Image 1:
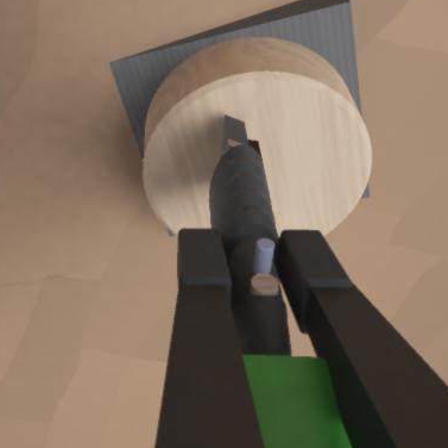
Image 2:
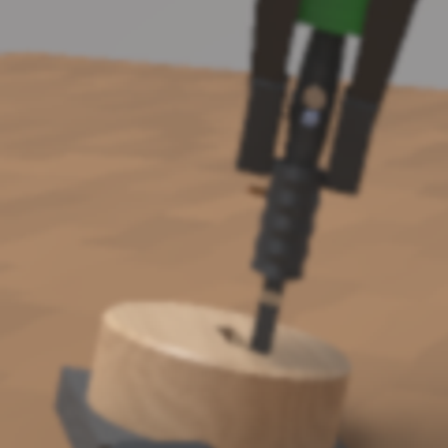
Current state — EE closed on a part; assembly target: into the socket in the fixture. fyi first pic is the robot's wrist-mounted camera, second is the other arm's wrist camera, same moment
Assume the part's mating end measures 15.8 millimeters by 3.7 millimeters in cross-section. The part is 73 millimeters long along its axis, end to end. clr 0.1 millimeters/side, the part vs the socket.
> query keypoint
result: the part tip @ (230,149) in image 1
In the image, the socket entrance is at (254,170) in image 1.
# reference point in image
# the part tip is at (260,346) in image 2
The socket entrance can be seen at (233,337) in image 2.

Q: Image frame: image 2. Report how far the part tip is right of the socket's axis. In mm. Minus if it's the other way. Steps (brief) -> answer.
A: Leading end at (260,346), socket at (233,337)
Gap along the axis ≈ 0.5 mm
Pushed straight in, it lands at (259,349)
Its miss has a component of 28.5 px right
Scale that way ≈ 5.92 px/mm
Offset = 28.5 / 5.92 = 4.8 mm
Answer: 4.8
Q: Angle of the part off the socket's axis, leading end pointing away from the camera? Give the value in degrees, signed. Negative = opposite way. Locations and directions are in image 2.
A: -1
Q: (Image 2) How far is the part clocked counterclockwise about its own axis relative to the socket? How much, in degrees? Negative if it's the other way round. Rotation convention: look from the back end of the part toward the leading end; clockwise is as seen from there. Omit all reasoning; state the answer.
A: -16
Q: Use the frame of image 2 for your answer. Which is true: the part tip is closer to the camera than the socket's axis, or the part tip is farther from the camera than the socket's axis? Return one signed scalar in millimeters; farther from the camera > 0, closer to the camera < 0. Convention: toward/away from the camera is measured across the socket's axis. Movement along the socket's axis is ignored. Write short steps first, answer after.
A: Image 2: leading end at (260,346), socket at (233,337)
Image 1: leading end at (230,149), socket at (254,170)
Let g be the gap along the axis, d the offset away from image 2's camera, and s the offset to the right in image 2
s ≈ 4.8 mm
In image 2 it looks -0.5 mm out along the axis: 0.98 g + 0.2 d = -0.5
In image 1 it looks -4.6 mm out along the axis: 0.59 g + 0.78 d - 0.2 s = -4.6
Solving: g = 0.5 mm, d = -5.1 mm
Answer: -5.1
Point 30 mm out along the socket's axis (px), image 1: (275,285)
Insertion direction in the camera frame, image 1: [0.02, -0.60, 0.80]
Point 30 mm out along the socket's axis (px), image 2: (270,165)
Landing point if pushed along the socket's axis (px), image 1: (230,148)
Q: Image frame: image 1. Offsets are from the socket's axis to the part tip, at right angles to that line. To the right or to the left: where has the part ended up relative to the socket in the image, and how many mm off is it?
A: To the left, 3.6 mm
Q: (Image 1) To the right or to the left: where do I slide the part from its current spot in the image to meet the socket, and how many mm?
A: To the right, 3.6 mm
